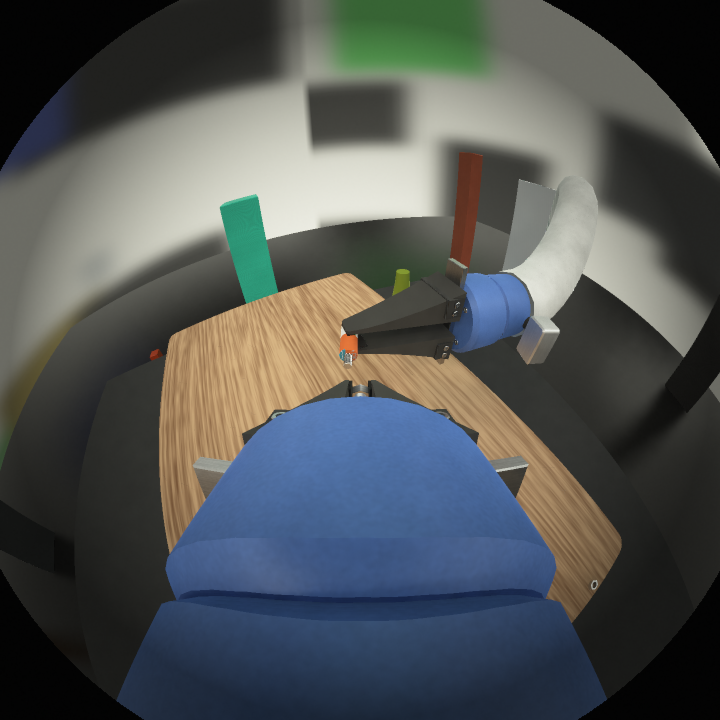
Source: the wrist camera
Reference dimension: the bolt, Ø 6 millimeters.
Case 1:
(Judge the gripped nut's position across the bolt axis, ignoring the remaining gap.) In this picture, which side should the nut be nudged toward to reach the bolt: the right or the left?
It should be nudged toward the left.
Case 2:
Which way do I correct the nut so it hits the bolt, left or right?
left
